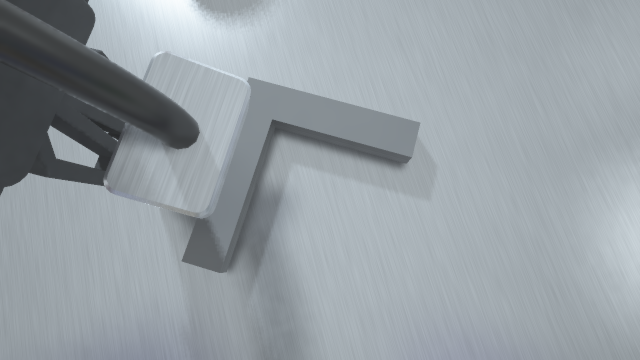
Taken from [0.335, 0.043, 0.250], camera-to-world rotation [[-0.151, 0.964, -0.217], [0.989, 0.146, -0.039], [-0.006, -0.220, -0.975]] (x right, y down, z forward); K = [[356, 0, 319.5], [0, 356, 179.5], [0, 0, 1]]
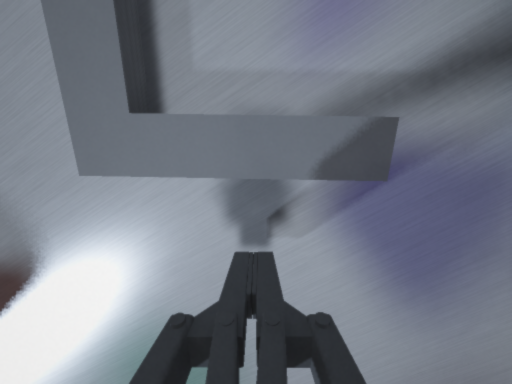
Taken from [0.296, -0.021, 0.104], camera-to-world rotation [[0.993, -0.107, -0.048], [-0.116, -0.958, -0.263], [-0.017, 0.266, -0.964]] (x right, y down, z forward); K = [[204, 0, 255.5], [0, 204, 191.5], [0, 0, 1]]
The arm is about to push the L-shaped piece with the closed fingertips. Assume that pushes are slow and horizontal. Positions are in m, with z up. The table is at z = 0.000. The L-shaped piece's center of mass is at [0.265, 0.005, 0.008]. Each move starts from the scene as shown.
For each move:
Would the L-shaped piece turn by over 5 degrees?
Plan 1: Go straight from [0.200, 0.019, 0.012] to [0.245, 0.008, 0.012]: No
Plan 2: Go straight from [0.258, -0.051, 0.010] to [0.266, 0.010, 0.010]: No
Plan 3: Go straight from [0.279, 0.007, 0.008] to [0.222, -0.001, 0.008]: No
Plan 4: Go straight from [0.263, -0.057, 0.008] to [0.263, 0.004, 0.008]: No
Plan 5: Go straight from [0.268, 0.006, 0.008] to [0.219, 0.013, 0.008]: No
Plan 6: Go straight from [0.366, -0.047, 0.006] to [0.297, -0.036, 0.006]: Yes
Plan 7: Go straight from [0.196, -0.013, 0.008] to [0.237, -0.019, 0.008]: Yes
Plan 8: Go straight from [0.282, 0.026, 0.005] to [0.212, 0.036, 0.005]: Yes
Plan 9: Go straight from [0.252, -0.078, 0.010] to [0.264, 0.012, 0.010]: No
